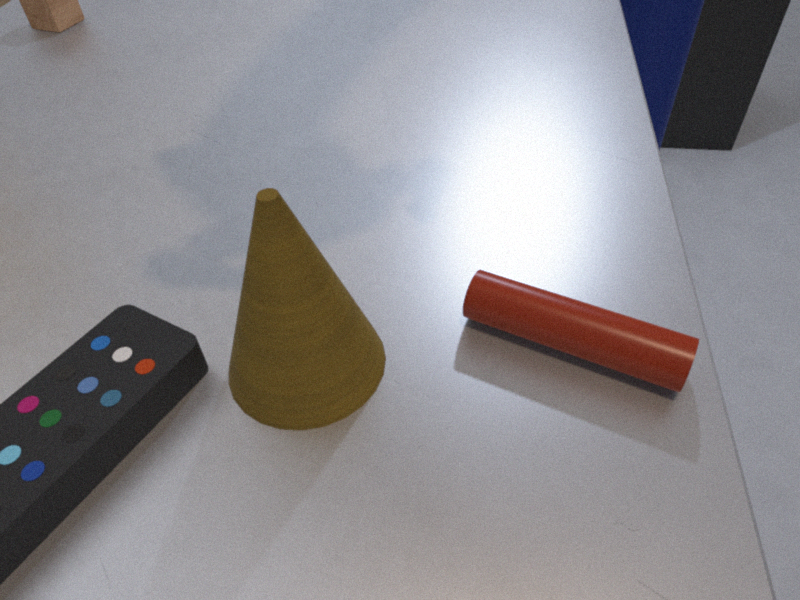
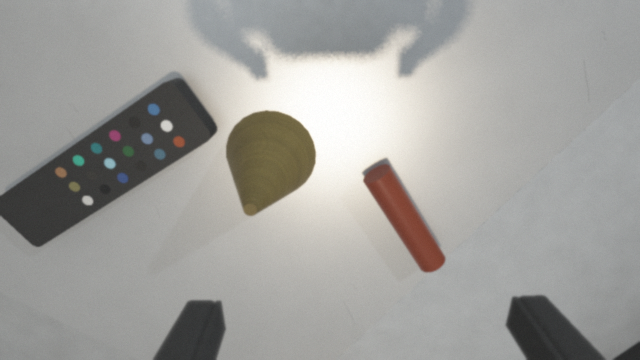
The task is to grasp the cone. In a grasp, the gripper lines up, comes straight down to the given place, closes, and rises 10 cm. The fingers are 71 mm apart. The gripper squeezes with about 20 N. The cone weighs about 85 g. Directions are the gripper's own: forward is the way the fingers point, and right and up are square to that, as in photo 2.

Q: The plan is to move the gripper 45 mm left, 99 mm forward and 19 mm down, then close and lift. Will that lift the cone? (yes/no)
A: yes
